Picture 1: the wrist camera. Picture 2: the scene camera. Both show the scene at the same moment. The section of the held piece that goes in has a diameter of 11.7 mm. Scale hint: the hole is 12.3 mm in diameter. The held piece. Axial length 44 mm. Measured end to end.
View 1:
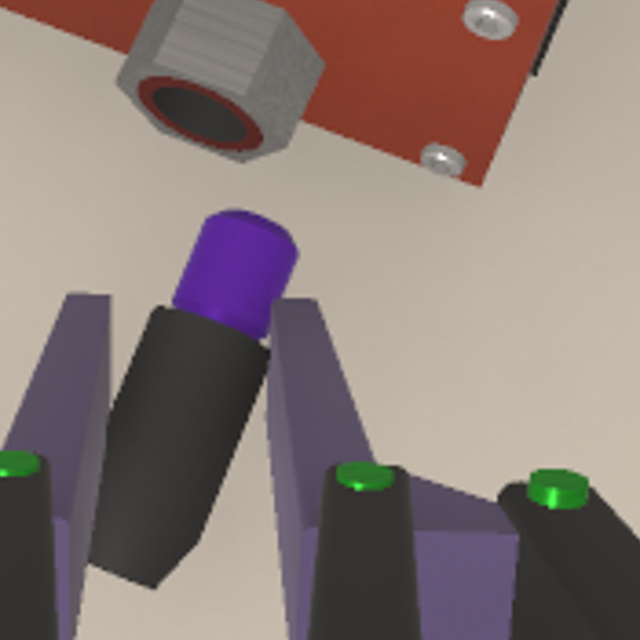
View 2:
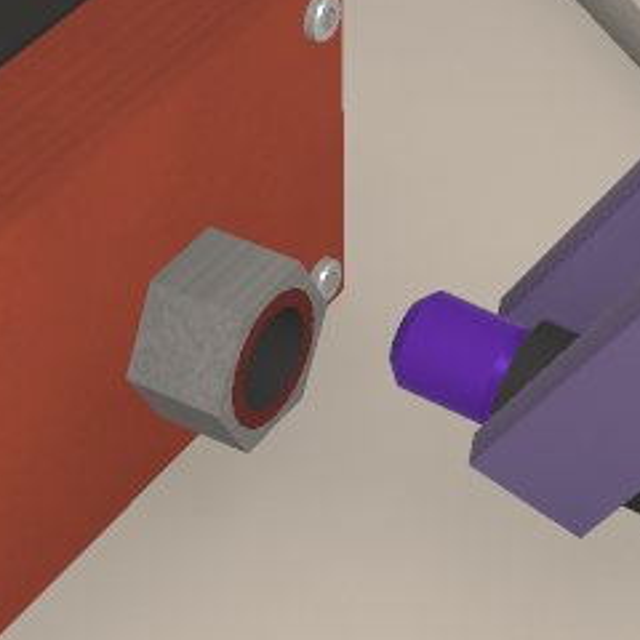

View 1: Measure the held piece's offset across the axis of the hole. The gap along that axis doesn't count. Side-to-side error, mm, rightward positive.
11.7 mm
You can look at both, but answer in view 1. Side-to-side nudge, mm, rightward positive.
-11.7 mm
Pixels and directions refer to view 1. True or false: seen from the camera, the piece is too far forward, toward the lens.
True
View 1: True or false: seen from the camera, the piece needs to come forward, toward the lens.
False
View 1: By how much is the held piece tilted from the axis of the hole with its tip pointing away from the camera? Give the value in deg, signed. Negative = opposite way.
-5
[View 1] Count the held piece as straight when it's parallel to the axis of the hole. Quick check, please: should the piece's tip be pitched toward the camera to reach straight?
No
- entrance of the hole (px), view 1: (199, 114)
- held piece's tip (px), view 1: (257, 223)
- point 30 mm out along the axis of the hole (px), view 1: (93, 333)
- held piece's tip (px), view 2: (408, 333)
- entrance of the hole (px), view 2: (273, 358)
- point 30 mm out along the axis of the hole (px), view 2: (514, 456)
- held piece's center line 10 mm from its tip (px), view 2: (487, 368)
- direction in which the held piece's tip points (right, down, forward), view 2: [-0.86, -0.42, 0.29]
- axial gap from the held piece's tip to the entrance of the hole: 10.1 mm
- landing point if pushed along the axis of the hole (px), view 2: (330, 303)
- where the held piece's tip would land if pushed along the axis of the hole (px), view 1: (291, 150)
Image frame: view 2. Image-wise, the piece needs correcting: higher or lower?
Lower
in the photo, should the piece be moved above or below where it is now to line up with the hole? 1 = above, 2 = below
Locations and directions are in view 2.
2
